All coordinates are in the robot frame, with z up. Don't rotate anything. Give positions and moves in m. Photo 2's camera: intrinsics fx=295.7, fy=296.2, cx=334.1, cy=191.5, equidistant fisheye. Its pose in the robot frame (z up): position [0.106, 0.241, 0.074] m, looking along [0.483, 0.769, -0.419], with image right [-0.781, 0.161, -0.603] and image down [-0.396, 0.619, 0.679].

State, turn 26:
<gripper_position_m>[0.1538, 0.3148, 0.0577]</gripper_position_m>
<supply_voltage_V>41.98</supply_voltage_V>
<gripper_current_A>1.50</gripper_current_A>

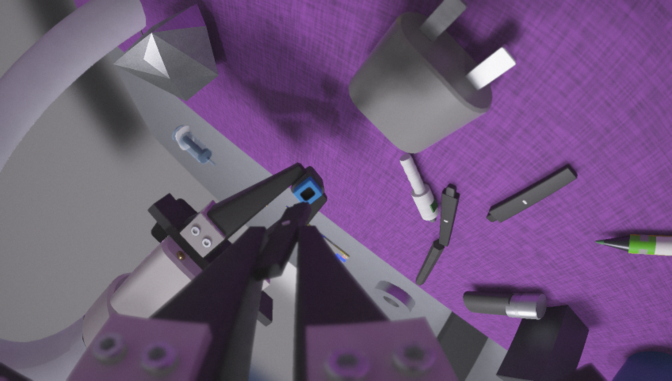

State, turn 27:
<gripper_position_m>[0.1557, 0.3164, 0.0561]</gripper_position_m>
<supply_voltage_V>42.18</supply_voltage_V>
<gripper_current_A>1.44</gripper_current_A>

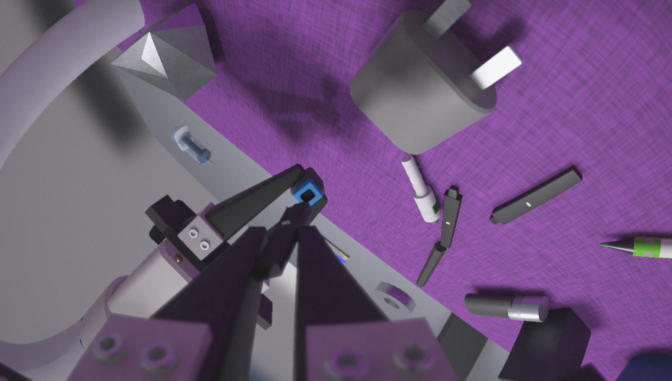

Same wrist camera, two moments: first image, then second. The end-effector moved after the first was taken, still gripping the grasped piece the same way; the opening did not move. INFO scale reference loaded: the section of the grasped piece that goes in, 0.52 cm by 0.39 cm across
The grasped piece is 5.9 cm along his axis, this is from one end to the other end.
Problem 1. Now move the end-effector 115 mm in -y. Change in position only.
[0.0000, -0.1150, 0.0000]
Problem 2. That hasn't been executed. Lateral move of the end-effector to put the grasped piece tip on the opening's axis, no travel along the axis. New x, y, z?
[0.1538, 0.3163, 0.0537]
